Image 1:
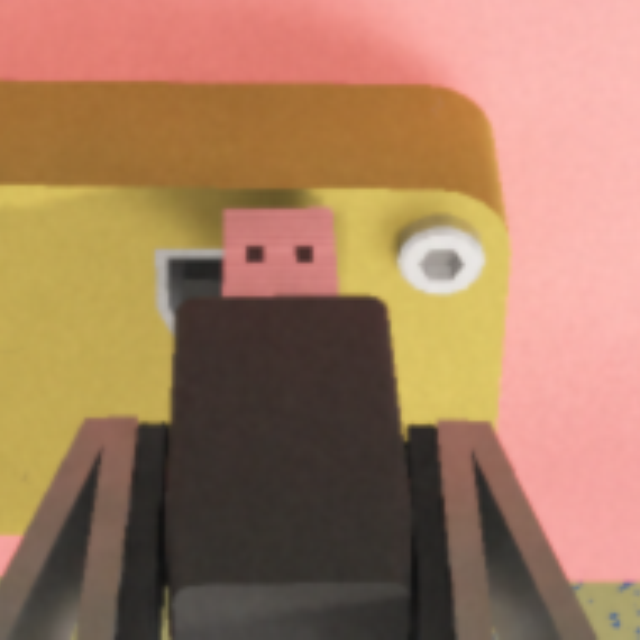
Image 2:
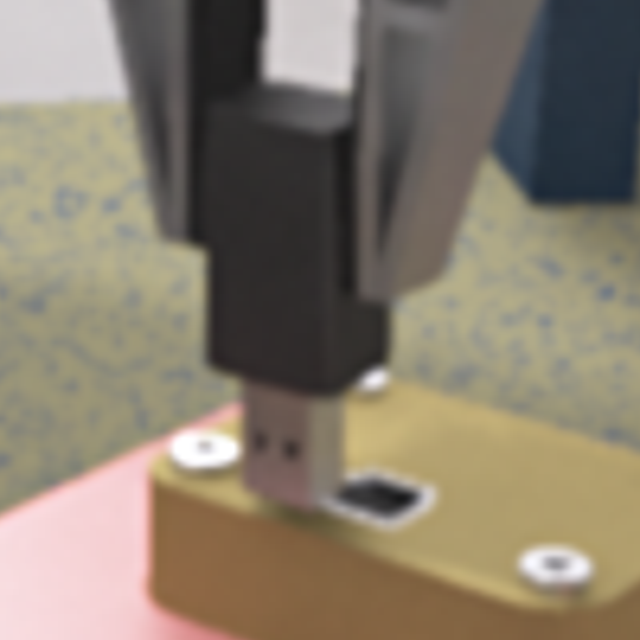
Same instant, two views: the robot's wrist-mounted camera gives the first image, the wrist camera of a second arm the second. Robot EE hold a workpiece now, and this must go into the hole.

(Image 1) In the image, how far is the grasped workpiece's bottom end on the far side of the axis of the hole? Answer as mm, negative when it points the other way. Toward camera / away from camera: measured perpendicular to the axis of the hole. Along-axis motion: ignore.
-7

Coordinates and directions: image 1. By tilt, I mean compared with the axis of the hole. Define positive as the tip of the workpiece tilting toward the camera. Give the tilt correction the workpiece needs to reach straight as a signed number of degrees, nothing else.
3

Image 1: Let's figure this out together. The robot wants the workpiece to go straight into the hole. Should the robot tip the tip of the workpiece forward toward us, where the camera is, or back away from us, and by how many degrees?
Forward toward us, 3 degrees.

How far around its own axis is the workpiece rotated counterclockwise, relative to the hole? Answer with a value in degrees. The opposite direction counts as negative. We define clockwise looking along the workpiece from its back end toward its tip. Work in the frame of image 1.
0

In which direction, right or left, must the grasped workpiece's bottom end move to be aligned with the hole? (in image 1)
left

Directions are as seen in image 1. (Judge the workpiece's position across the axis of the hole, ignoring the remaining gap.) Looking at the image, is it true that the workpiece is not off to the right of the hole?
No
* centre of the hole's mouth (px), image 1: (224, 298)
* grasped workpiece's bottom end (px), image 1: (277, 246)
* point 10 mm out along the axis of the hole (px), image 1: (218, 393)
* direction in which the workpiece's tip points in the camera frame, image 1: [-0.03, -0.42, 0.91]
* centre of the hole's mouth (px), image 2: (375, 496)
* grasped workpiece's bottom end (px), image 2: (299, 488)
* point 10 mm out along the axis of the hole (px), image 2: (382, 397)
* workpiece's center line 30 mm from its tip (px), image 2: (297, 177)
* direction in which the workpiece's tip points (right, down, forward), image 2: [0.04, 0.84, 0.54]
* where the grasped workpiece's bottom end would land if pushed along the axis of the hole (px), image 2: (298, 506)
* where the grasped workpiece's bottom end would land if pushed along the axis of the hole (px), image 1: (278, 230)
